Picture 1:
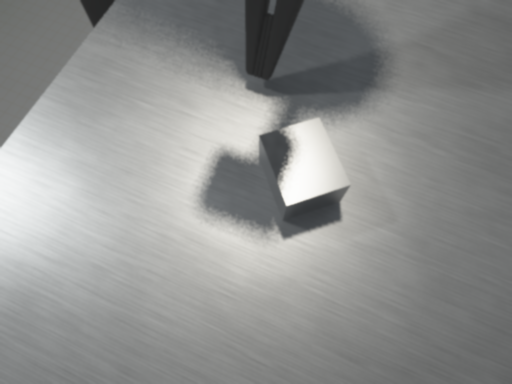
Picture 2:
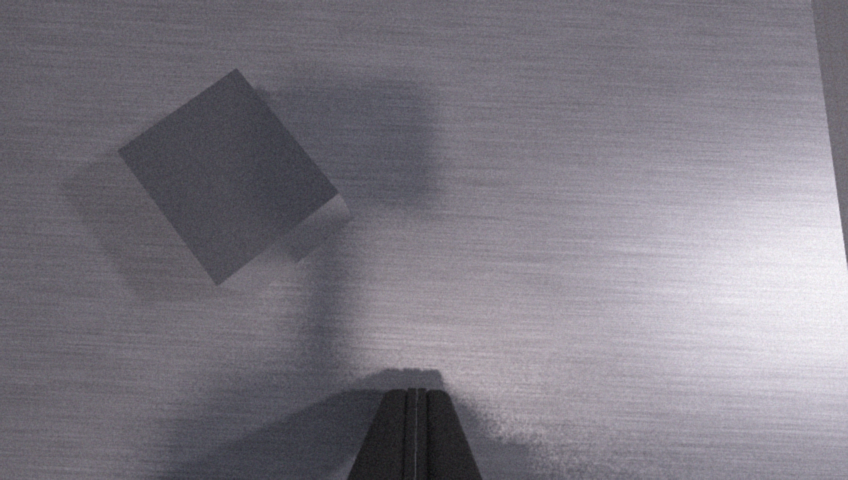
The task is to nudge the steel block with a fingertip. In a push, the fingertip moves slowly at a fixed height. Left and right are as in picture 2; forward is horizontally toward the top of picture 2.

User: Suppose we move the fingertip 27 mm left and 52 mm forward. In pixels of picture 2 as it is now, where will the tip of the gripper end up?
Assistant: [310, 185]

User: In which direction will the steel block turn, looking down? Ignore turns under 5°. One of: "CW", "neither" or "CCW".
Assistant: CCW

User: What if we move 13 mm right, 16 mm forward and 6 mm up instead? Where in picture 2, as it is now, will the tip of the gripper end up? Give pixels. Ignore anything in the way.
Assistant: [473, 327]

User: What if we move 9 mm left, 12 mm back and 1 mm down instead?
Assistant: [379, 451]
